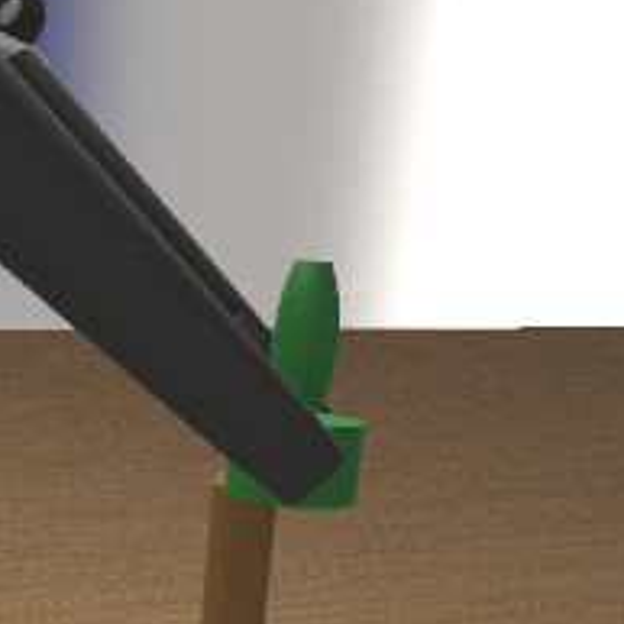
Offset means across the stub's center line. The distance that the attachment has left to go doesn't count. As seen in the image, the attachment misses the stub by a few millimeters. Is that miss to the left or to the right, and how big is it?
To the right, 8 mm
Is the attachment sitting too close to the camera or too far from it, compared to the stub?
Too close
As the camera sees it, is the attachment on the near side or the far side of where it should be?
the near side
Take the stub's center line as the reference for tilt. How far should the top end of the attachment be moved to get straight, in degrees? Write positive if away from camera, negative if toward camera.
-7°
